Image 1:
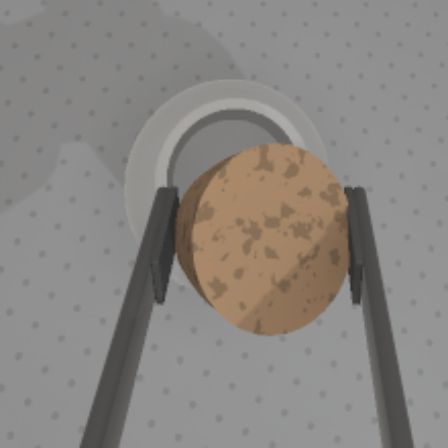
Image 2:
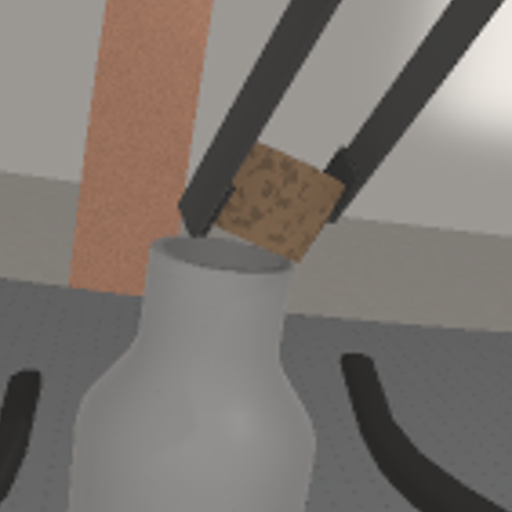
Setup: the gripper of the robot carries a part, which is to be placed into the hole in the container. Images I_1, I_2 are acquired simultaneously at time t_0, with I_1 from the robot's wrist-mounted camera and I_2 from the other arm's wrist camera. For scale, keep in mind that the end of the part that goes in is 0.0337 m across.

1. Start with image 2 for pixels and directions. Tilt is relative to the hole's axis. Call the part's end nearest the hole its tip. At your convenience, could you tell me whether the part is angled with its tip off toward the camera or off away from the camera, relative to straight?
Toward
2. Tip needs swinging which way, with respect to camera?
Away from the camera.
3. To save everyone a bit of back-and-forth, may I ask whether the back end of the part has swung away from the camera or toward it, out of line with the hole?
Away
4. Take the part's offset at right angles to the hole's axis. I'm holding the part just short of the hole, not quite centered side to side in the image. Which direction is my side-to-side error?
Rightward.
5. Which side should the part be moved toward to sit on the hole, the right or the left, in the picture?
left
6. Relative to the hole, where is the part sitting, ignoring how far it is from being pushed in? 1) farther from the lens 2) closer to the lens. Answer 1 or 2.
2
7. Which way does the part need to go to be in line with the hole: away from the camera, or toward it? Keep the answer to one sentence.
It needs to go away from the camera.
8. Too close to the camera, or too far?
Too close.
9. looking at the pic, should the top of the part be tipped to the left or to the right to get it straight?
left
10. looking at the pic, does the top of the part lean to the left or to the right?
right
